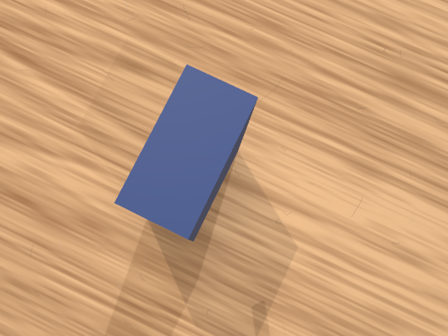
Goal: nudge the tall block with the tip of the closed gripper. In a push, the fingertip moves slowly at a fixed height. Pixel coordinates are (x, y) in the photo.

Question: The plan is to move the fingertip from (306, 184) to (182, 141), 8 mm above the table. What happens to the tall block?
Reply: It slides, and turns counterclockwise by about 50° (seen from above).
